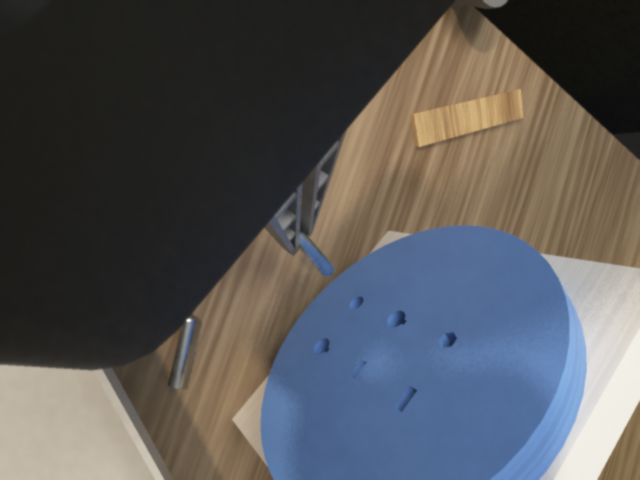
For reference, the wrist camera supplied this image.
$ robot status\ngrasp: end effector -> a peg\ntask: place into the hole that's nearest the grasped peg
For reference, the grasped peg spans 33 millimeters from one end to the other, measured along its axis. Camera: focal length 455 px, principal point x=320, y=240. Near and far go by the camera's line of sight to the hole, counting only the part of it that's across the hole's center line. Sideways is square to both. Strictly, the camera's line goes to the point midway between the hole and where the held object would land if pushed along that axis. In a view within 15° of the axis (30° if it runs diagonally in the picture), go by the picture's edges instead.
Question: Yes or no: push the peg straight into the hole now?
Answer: Yes. It's lined up and straight, so push it straight in.
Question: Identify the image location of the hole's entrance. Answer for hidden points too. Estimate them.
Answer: x=356, y=302
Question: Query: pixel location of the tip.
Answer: x=331, y=273
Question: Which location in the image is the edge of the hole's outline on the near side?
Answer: x=359, y=306
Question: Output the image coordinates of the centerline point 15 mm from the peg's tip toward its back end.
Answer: x=310, y=250
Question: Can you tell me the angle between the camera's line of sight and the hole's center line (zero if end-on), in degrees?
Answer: 55 degrees
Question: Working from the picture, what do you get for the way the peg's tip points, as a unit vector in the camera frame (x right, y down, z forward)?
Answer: [0.59, 0.68, 0.44]
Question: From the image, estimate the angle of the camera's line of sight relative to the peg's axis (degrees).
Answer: 60 degrees
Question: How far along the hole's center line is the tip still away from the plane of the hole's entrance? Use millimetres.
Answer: 20.1 mm
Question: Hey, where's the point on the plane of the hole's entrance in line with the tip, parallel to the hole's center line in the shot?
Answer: x=356, y=302
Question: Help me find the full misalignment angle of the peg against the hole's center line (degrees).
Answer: 0 degrees
